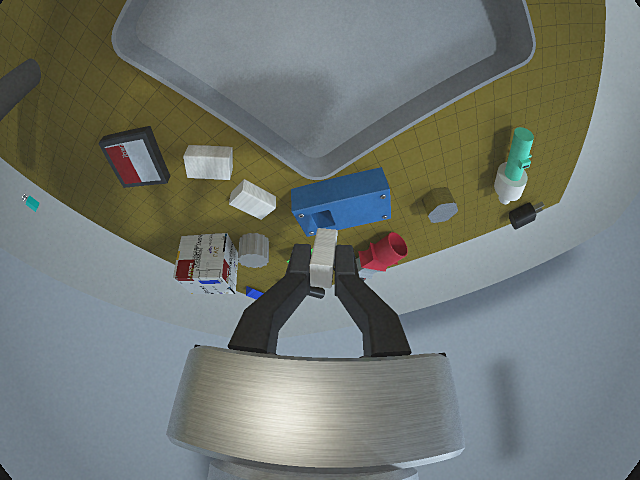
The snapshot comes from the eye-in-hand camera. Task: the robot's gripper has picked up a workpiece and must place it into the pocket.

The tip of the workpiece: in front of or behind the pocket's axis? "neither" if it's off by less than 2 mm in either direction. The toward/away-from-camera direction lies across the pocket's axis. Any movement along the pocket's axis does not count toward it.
In front
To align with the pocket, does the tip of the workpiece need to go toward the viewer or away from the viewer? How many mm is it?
Away, 14.4 mm
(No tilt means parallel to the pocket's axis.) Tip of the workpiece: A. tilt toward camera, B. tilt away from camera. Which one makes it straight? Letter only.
A
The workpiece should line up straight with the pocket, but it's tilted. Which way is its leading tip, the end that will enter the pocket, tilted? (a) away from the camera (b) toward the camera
a
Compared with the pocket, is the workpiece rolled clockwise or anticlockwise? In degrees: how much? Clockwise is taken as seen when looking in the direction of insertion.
Clockwise, 16°
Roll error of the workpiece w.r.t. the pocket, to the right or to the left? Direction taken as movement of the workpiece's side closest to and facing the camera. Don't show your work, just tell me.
Right
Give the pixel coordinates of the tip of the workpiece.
(326, 240)
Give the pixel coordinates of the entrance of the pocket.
(323, 220)
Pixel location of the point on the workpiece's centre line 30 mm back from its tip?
(321, 276)
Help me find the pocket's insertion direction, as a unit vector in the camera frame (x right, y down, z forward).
[-0.08, -0.84, 0.54]
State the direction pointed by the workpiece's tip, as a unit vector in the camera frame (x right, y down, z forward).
[0.13, -0.65, 0.75]
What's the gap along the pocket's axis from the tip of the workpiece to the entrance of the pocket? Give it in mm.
26.5 mm
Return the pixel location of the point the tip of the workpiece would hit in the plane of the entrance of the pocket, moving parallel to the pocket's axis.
(323, 208)
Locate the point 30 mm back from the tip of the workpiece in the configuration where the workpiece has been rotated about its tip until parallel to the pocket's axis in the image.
(332, 283)
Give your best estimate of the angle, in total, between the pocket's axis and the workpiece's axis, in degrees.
20°
